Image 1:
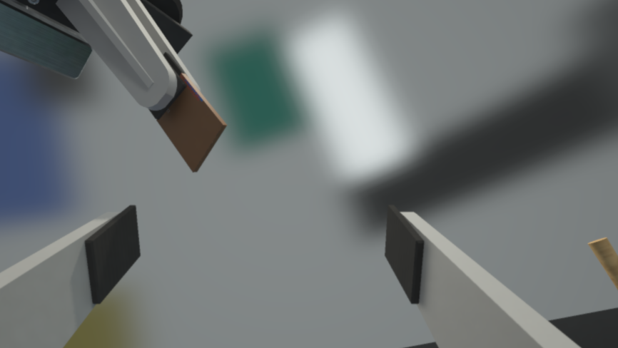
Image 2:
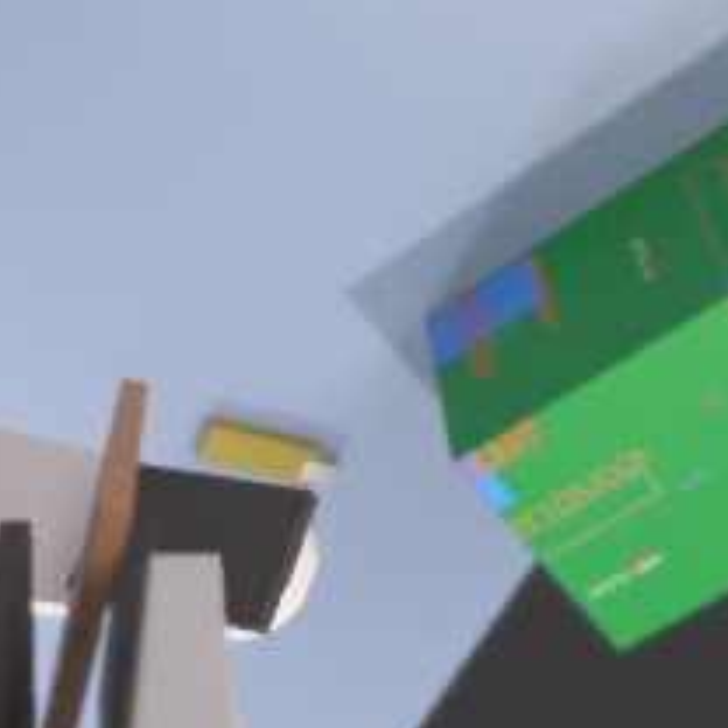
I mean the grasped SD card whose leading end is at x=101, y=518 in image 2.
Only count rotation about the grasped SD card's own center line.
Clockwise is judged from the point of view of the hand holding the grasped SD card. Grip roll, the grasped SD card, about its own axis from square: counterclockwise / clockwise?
clockwise
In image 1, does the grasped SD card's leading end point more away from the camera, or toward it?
toward
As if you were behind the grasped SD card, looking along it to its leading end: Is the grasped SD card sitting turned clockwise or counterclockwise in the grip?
clockwise
